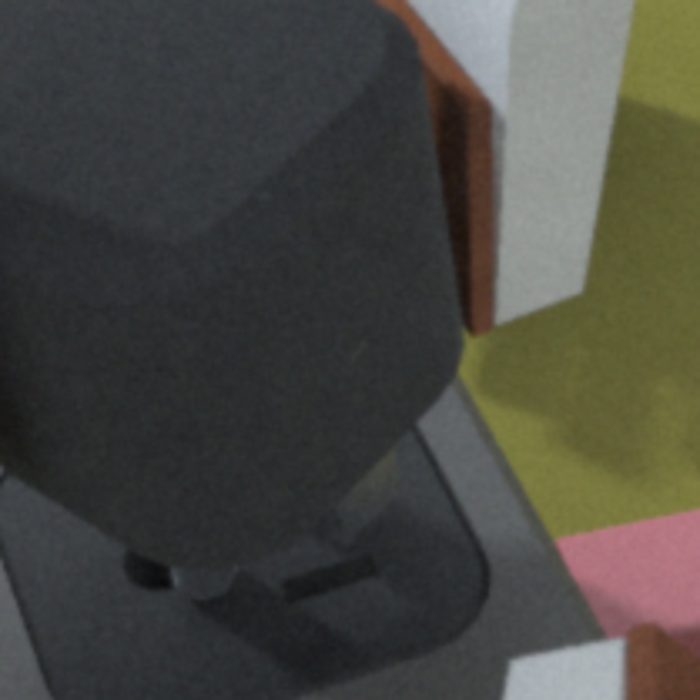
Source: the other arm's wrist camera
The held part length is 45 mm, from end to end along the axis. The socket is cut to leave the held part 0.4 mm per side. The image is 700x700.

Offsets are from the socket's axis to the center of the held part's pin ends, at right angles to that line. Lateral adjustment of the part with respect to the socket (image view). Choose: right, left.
Left

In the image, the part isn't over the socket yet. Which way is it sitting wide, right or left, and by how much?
Right, 1.9 mm

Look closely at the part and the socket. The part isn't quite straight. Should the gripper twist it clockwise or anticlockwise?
clockwise

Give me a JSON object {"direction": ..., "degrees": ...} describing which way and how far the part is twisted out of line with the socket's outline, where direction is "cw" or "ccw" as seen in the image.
{"direction": "ccw", "degrees": 29}

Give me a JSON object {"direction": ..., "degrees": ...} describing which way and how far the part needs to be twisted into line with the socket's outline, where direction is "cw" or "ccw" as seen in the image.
{"direction": "cw", "degrees": 29}

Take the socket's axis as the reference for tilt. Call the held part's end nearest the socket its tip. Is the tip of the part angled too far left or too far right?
Too far right

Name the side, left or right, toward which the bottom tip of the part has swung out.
right

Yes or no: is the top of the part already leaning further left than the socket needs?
yes
